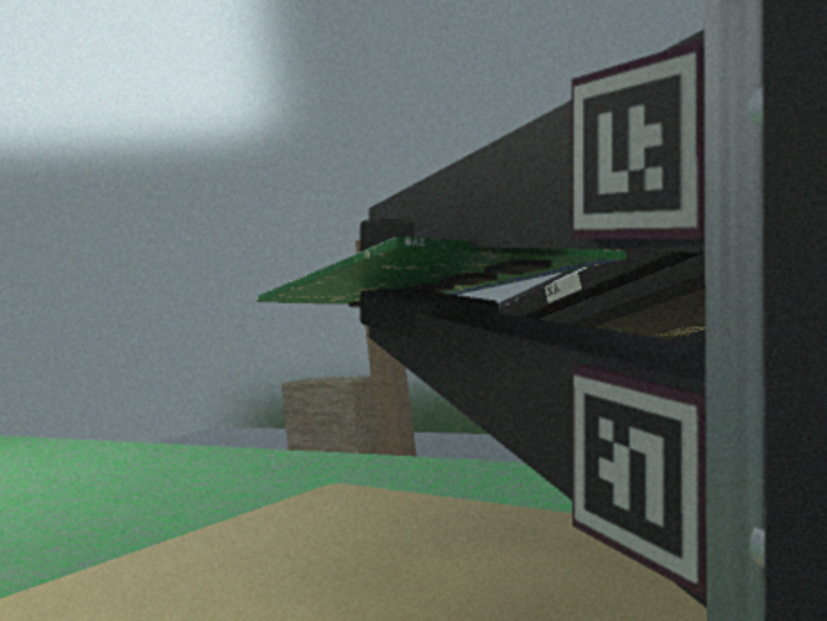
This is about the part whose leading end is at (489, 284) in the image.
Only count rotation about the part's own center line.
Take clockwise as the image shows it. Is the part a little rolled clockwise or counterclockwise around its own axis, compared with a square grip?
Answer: Counterclockwise

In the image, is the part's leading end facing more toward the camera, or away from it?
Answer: Away

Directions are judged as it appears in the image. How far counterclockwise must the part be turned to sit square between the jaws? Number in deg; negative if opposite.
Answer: -11
